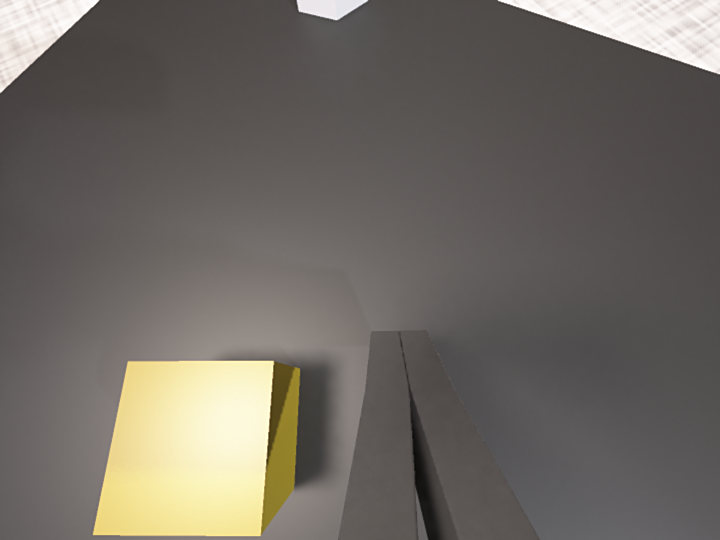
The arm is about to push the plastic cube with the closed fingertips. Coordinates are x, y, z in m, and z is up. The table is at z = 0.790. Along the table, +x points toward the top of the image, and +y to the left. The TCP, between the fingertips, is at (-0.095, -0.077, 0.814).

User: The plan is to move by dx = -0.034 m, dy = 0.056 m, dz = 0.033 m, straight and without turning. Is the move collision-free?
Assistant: No

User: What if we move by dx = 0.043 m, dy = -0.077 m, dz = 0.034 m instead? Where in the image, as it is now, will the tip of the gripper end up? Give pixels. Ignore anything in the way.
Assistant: (706, 178)

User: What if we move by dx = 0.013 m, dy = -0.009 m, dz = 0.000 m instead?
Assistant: (425, 318)

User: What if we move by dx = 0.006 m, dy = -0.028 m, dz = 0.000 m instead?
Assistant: (487, 340)
